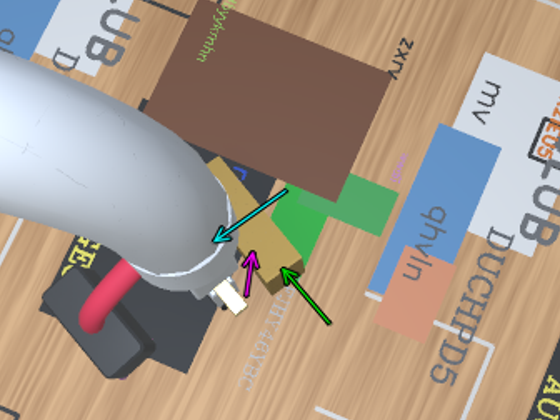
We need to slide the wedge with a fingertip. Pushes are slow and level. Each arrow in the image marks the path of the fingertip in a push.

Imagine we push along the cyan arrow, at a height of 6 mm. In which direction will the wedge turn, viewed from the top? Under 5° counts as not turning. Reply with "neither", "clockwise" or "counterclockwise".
counterclockwise
